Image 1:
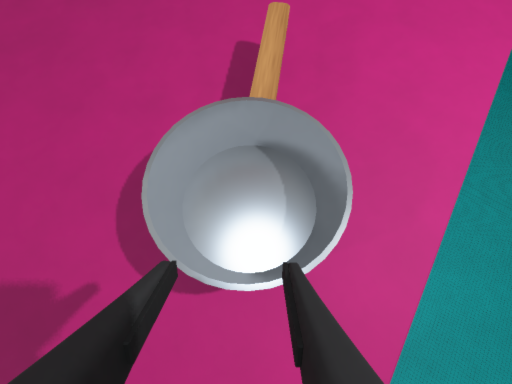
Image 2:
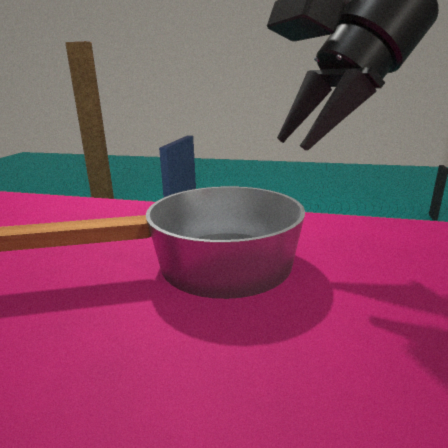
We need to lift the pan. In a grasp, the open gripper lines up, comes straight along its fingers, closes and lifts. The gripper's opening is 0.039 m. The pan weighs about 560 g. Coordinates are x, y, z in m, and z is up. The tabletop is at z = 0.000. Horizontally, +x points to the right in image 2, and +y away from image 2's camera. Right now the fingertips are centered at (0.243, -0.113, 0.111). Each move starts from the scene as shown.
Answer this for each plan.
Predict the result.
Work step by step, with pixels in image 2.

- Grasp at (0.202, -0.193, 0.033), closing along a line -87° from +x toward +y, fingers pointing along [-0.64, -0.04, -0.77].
Open fingertips: (248, 251) and (254, 275)
Their height above the table: 0.033 m
Way in: clear.
The fingers overlap it by 0.032 m from their tips.
Width at the pads: 0.012 m
Once gripped, the pads press on it about 15° from head-on.
Weight: about 560 g
Center of mass: (216, 243)
That's more twist than the pads can resist.
Answer: It swings in the fingers, since they grip too far from its center of mass.

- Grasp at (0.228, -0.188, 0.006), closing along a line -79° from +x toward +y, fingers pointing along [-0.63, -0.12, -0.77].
Open fingertips: (274, 276) and (290, 301)
Their height above the table: 0.006 m
Way in: a finger hits the pan at (297, 240).
Answer: A finger hits the pan on the way in.
